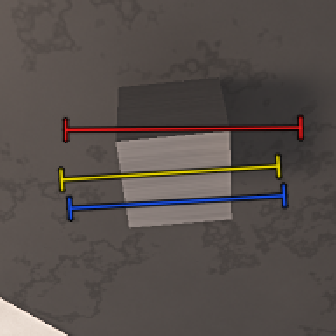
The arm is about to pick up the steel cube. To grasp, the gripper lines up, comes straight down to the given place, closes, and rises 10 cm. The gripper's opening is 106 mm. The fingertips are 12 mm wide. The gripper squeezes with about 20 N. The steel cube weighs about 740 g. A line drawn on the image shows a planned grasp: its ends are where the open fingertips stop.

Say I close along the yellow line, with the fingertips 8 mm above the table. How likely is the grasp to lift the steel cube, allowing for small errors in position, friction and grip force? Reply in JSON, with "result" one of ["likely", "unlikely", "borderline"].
{"result": "likely"}
